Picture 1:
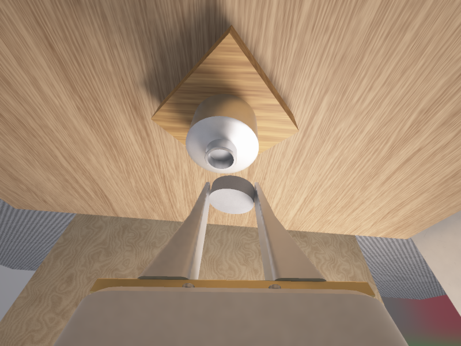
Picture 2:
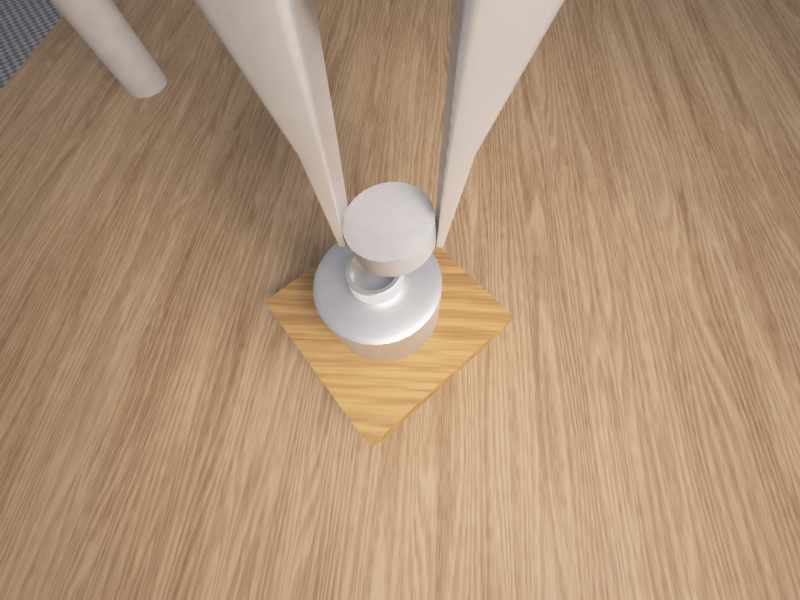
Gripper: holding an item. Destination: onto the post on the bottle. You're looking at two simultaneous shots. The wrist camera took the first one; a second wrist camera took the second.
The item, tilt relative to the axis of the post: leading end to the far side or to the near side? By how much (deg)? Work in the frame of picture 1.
near side, 2°

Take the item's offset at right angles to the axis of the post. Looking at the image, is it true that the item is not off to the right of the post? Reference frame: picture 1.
No

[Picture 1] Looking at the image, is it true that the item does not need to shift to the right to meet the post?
Yes

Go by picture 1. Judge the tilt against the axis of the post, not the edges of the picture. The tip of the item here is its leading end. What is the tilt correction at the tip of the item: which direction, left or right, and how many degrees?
Left, 5°

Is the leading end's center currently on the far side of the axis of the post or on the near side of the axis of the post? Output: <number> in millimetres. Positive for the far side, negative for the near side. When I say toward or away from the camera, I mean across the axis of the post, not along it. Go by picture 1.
1.9

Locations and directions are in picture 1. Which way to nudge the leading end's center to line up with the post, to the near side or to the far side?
near side

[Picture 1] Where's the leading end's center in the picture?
(233, 189)

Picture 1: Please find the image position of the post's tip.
(220, 159)

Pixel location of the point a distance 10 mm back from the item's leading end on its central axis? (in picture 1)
(231, 199)

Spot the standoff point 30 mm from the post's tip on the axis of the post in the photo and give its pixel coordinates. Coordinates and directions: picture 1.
(217, 184)

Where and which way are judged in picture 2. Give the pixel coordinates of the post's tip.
(373, 268)

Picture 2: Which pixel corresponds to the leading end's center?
(393, 238)

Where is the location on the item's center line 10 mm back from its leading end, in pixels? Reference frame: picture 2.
(389, 224)

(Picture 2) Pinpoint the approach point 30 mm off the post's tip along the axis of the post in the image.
(363, 235)

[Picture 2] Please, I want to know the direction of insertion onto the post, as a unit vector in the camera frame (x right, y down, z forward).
[0.06, 0.38, 0.92]

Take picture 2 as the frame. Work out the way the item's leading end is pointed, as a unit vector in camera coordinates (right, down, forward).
[0.15, 0.36, 0.92]

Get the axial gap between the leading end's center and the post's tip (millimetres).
31.8 mm

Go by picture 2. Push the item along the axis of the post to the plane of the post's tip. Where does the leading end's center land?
(398, 273)

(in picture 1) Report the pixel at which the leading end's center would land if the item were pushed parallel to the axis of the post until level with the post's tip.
(234, 162)
